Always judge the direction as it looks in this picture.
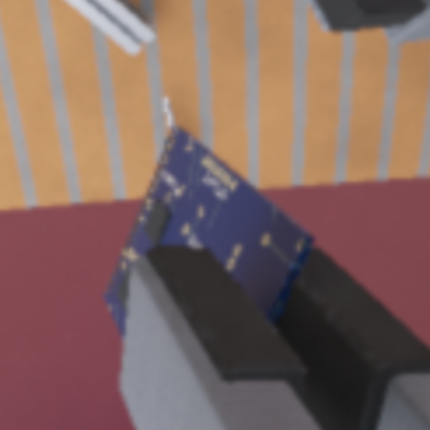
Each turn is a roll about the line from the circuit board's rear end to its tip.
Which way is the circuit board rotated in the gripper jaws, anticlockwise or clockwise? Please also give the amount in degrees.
clockwise, 18°
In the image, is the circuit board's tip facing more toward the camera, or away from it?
away
